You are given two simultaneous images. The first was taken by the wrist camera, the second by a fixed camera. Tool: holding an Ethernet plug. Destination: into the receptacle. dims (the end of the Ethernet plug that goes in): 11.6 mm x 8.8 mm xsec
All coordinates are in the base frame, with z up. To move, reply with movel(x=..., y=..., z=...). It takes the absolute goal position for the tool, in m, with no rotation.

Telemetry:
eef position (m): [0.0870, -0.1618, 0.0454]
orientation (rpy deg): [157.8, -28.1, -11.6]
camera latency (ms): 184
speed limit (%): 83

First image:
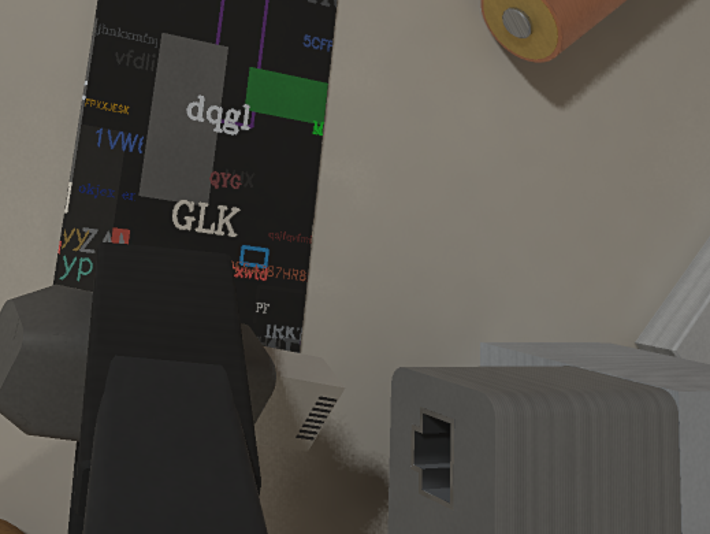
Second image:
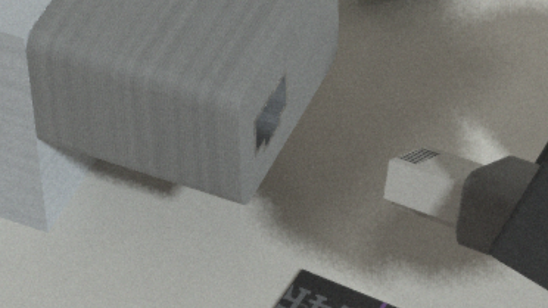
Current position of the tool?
[0.0870, -0.1618, 0.0454]
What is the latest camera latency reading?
184 ms
